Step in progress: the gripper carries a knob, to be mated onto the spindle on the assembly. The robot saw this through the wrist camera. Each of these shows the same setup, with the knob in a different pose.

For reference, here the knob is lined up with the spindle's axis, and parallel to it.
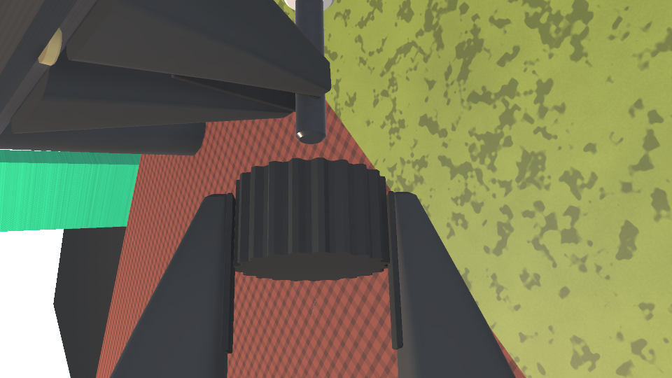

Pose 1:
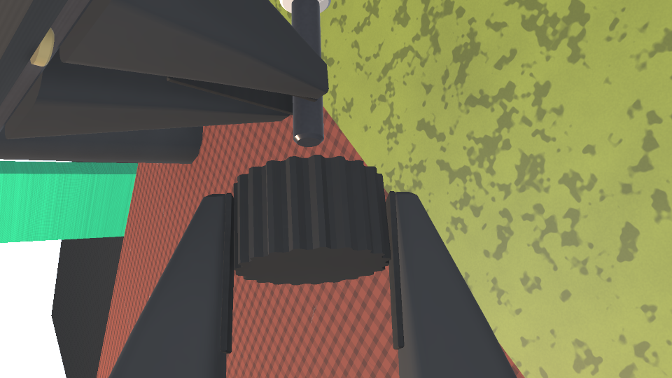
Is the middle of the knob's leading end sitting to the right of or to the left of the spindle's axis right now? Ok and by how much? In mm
0 mm
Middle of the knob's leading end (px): (309, 185)
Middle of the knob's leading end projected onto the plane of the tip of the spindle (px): (308, 145)
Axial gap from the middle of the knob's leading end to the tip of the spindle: 9 mm
